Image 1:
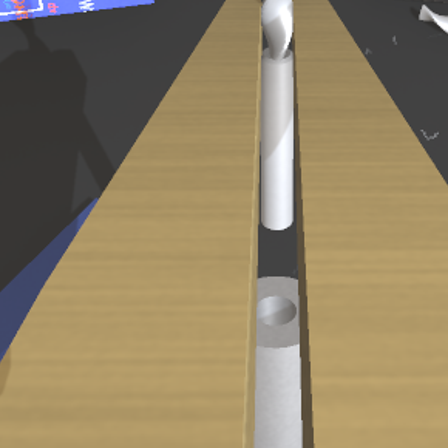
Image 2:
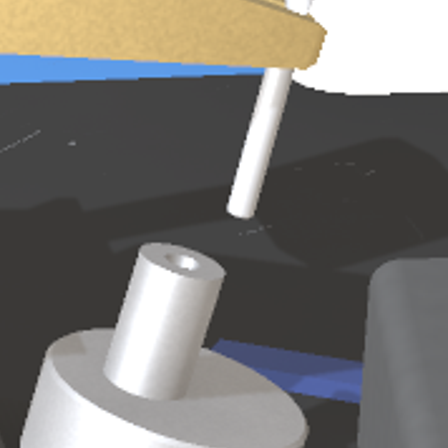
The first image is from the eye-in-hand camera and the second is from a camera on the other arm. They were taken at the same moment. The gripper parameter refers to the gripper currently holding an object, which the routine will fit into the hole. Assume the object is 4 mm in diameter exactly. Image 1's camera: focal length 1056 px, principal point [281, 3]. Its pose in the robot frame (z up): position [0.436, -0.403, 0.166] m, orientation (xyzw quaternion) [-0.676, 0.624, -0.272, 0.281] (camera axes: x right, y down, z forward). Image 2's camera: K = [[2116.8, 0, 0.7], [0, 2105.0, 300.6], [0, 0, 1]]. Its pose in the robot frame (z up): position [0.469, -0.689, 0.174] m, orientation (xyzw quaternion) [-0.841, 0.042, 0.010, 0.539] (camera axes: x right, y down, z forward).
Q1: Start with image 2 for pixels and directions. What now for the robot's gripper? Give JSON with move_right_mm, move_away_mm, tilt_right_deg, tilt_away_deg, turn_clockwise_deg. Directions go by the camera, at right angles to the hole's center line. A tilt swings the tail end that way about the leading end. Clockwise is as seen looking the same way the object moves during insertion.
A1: {"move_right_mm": -6.0, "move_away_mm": -1.8, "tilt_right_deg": 2, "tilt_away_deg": 1, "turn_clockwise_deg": 0}
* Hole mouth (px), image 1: [275, 310]
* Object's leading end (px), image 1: [276, 222]
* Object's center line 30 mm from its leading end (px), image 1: [276, 18]
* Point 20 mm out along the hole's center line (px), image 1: [275, 180]
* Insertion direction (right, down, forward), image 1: [0.00, 0.90, 0.43]
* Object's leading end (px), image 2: [239, 214]
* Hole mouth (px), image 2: [182, 261]
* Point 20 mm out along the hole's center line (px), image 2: [221, 138]
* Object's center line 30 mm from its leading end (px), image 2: [292, 23]
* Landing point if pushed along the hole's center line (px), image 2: [221, 269]
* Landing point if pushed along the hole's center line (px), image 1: [277, 278]
